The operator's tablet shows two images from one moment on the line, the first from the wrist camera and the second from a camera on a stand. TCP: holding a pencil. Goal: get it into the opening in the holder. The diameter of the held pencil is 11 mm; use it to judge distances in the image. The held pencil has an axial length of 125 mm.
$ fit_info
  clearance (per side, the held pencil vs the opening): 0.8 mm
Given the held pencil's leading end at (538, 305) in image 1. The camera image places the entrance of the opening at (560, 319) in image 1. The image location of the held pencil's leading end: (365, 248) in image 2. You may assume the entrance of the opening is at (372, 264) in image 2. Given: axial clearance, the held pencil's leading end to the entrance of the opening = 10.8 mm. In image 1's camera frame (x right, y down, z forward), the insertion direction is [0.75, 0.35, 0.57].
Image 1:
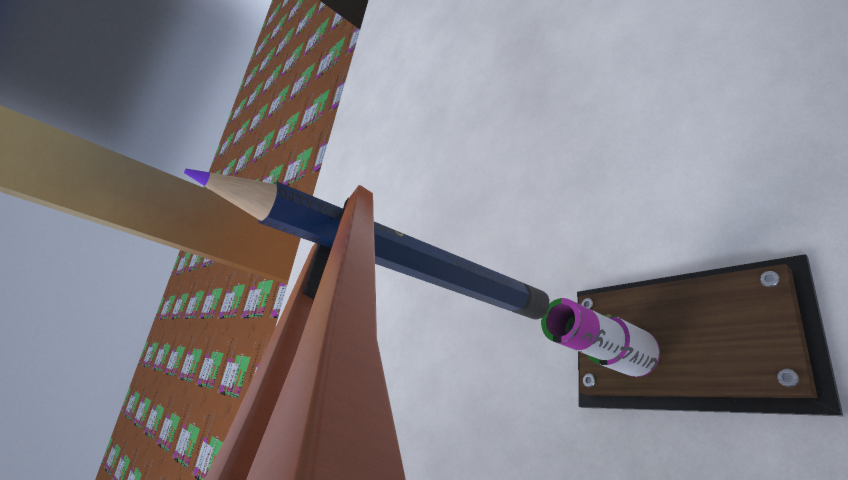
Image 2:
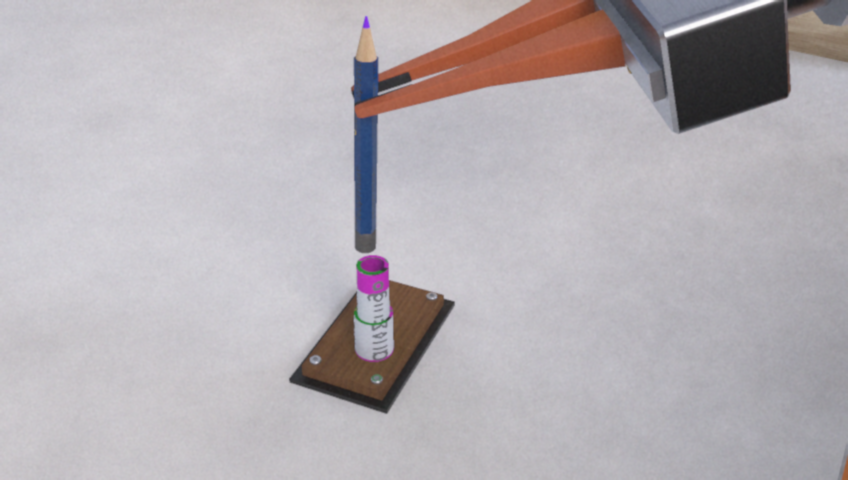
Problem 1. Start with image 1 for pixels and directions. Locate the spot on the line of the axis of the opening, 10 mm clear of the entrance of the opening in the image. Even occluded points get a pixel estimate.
(544, 313)
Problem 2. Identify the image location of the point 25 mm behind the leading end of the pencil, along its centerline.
(493, 287)
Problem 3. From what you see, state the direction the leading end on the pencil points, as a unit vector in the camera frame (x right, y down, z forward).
[0.76, 0.31, 0.57]
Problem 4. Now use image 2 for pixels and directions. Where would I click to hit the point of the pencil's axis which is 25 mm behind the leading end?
(365, 207)
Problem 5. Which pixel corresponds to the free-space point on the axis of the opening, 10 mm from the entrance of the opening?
(372, 248)
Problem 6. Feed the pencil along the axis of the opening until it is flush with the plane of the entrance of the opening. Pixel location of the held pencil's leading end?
(365, 265)
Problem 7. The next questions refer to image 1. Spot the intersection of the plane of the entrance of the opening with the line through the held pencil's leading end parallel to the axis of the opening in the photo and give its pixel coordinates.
(555, 312)
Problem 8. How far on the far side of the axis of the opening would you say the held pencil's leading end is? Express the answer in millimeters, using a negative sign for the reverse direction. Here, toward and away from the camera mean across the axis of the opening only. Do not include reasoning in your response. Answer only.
3.0
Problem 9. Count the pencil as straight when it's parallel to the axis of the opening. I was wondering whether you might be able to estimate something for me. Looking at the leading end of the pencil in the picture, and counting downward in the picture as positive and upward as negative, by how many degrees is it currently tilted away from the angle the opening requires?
-2°
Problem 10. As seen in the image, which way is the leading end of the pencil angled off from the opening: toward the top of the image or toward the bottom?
top
